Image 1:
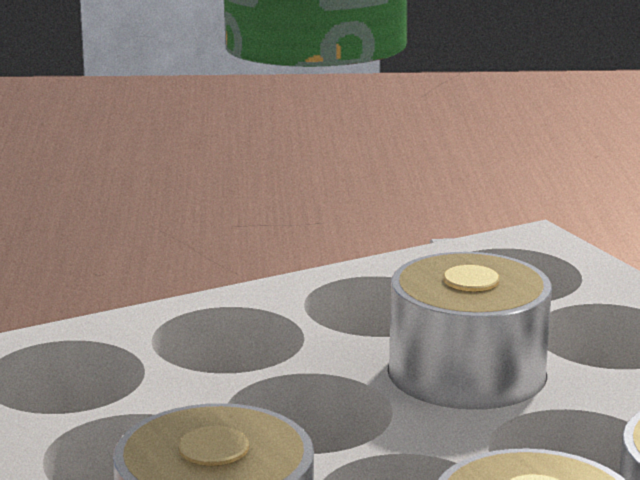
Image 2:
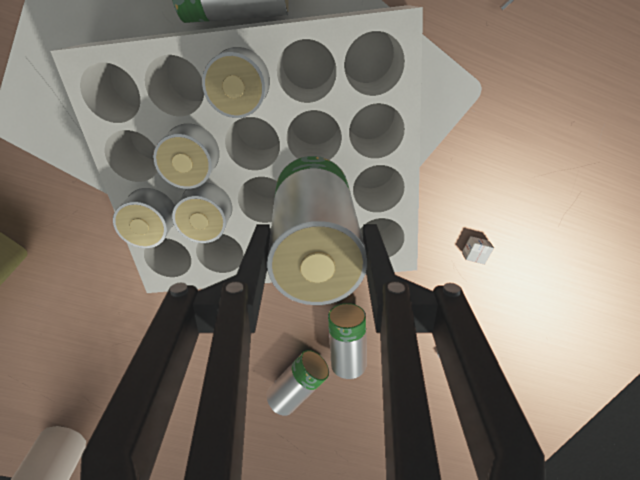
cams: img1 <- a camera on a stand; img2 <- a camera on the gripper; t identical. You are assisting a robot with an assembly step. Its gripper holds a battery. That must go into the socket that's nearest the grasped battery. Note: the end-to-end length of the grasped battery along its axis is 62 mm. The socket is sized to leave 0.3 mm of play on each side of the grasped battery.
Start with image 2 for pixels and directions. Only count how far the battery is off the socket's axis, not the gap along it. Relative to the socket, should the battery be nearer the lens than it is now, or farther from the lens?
Nearer
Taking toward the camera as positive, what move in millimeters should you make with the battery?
1.2 mm
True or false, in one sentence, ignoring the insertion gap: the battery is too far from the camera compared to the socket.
True, it is too far from the camera.
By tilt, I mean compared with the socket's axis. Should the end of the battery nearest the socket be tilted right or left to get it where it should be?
right
